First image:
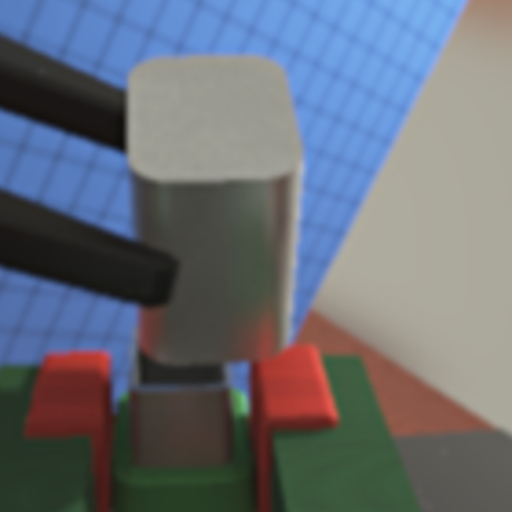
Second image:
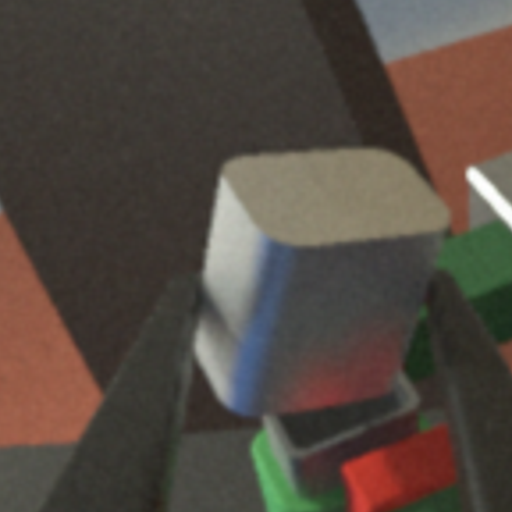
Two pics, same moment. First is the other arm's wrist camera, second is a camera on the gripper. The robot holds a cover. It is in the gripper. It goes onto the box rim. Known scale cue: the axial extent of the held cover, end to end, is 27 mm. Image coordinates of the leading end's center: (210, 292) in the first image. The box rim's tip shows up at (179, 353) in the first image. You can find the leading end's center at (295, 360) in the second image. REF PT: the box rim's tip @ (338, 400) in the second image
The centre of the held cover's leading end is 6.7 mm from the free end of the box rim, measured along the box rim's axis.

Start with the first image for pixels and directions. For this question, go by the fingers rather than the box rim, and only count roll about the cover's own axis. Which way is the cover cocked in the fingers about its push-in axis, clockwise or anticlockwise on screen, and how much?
anticlockwise, 24°
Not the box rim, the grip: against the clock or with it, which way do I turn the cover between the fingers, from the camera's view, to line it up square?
with
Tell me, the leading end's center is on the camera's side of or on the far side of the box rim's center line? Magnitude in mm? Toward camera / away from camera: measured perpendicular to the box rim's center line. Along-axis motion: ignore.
far side, 4.0 mm
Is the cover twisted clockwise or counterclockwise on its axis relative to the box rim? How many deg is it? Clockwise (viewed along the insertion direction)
counterclockwise, 1°
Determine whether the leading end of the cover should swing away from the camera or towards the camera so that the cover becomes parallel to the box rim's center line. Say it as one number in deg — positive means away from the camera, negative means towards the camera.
-20
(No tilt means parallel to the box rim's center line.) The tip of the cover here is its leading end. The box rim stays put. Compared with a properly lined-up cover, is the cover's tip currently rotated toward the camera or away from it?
The tip is rotated 20° away from the camera.
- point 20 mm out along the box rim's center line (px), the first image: (175, 205)
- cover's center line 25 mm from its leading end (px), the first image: (211, 130)
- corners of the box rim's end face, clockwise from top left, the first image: (132, 323), (224, 320), (234, 388), (127, 391)
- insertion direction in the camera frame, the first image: [0.02, 0.94, 0.35]
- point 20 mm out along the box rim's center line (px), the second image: (323, 302)
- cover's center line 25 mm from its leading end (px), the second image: (333, 209)
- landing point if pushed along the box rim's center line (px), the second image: (300, 390)
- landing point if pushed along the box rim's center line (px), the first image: (210, 339)
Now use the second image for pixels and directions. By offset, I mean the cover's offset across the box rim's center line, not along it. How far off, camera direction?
2.9 mm too far from the camera.
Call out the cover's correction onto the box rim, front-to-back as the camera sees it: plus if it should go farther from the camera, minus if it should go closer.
-2.9 mm
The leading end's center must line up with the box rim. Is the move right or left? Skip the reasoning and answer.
right
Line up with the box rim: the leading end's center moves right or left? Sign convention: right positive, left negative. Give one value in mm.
5.0
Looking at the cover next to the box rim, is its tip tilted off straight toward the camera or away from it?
Its tip is tilted off toward the camera.
